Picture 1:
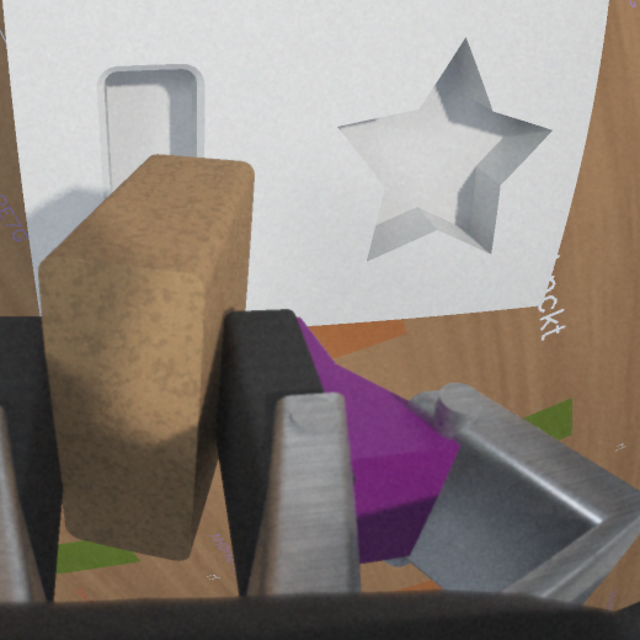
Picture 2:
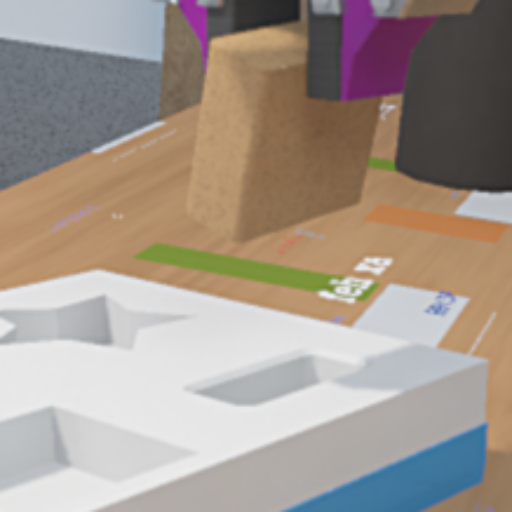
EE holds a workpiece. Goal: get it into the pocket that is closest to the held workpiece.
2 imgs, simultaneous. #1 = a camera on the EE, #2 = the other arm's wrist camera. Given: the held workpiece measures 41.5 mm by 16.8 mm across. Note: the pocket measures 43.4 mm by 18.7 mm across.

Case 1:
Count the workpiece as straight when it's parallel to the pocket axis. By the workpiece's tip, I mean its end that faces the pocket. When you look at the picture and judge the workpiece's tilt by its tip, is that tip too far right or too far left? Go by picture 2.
The tip is too far left.

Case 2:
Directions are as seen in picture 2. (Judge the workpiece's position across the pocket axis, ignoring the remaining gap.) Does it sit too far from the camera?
Yes.

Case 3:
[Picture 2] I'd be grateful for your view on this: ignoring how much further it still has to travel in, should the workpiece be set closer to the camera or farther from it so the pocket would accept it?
closer

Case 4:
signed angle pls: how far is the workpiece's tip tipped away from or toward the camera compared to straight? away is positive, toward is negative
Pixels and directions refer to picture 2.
+16°

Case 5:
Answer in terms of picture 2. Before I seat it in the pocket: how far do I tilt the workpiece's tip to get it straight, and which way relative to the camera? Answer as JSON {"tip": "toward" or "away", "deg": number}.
{"tip": "toward", "deg": 16}

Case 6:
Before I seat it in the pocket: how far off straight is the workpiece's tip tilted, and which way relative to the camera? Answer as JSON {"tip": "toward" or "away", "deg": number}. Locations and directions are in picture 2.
{"tip": "away", "deg": 16}

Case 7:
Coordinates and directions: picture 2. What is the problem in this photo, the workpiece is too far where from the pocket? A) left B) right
A

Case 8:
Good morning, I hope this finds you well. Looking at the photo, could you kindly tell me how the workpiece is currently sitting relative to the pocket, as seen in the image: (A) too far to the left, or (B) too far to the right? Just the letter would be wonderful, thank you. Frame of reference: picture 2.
A
